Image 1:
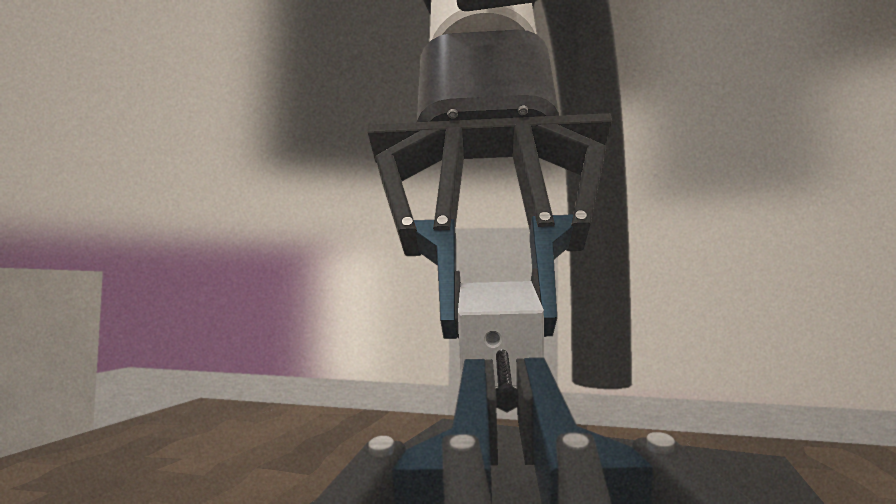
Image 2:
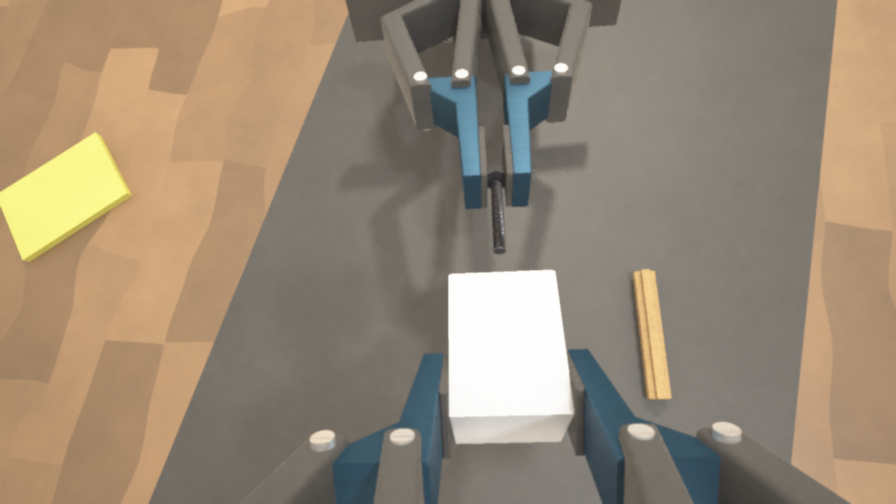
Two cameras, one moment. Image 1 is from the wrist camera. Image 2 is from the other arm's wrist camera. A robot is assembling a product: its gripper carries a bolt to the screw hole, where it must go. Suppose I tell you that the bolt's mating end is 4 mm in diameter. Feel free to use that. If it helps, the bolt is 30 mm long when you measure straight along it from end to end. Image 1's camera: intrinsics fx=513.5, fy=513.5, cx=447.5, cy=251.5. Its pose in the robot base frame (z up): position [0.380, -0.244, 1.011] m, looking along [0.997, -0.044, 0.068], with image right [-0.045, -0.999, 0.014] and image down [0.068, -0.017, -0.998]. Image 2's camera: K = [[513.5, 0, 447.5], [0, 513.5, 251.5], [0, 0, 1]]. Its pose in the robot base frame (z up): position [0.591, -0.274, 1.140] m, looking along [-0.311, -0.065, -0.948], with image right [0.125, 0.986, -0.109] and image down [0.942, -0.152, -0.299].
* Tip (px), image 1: (502, 354)
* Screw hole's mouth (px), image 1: (493, 339)
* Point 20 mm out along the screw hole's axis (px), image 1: (495, 363)
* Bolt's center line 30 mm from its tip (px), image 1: (506, 400)
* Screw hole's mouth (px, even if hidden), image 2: (510, 287)
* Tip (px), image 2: (499, 251)
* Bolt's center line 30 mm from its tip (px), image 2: (495, 177)
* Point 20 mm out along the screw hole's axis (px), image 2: (506, 231)
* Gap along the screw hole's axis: 12.9 mm
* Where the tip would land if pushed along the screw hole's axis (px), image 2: (502, 288)
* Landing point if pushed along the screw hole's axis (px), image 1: (500, 339)

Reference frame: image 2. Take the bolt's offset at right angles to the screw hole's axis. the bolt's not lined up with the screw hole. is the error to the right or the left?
to the left

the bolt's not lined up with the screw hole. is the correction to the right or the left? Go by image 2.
to the right

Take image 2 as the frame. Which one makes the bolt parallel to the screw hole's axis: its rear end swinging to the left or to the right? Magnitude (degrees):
Left, 1 degree

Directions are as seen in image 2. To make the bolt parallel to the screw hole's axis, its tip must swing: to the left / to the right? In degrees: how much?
Right, 1 degree

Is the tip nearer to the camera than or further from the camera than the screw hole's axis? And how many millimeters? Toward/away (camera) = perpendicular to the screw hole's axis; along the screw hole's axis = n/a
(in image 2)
Further, 0.1 mm
